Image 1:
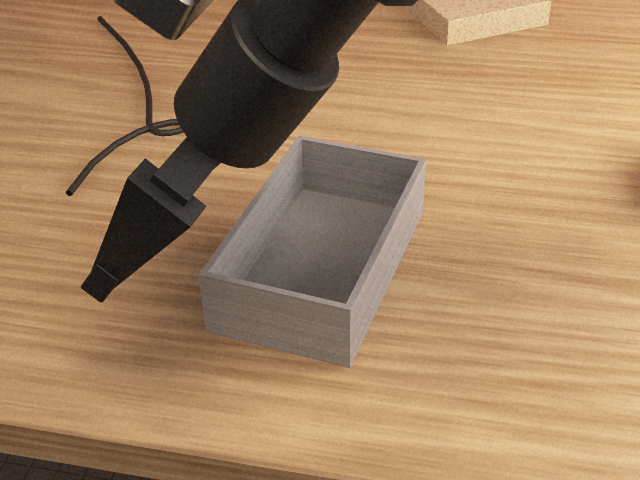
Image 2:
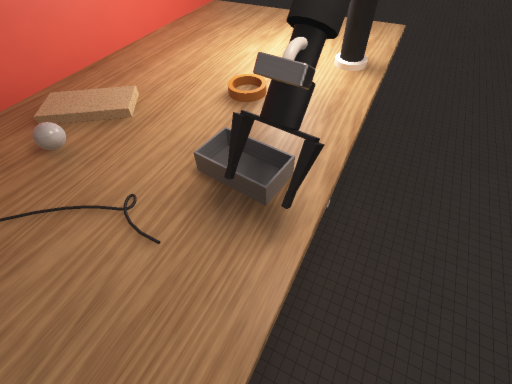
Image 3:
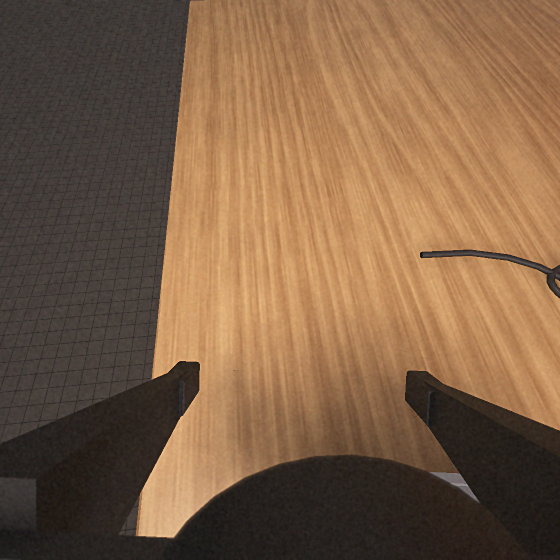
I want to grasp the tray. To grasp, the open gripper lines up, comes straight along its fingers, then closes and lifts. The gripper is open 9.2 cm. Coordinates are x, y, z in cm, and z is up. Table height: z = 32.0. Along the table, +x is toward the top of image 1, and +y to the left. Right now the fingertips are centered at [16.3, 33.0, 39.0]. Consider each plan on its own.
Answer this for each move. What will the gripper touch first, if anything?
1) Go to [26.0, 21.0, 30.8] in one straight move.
The tray
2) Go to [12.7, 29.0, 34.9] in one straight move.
The tray
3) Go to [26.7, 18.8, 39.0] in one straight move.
Nothing
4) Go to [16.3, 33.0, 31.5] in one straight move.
The tray
